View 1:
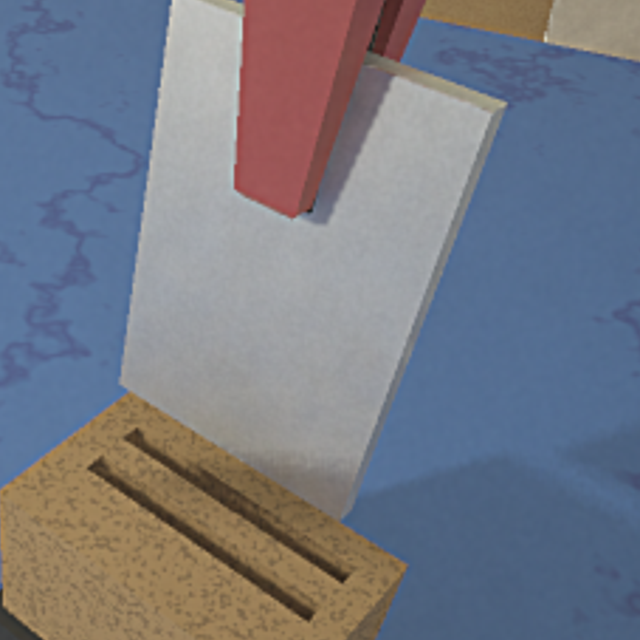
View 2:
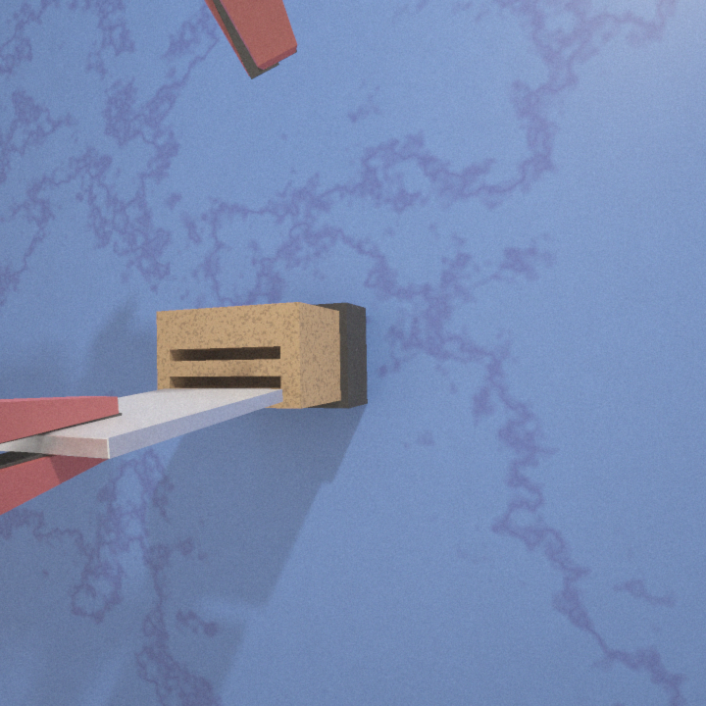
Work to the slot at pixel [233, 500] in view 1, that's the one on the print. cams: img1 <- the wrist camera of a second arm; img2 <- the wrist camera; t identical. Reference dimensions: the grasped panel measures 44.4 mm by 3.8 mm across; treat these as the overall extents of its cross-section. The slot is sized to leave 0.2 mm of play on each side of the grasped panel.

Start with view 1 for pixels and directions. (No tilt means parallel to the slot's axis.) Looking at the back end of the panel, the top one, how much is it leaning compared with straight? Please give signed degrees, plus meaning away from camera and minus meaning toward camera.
+4°
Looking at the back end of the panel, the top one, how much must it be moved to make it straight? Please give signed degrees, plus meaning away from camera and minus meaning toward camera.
-4°
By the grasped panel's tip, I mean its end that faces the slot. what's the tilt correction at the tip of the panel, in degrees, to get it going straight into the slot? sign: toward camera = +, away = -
-4°
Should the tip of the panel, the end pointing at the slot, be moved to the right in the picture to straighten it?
Yes
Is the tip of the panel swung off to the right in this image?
No.
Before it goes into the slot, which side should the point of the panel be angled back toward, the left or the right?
It should be angled back toward the right.
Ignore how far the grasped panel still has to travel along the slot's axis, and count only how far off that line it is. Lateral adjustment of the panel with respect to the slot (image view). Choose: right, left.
Right
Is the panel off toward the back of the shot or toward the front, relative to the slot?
Toward the back
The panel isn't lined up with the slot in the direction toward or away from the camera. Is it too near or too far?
Too far
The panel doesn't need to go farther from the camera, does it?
No, it doesn't.
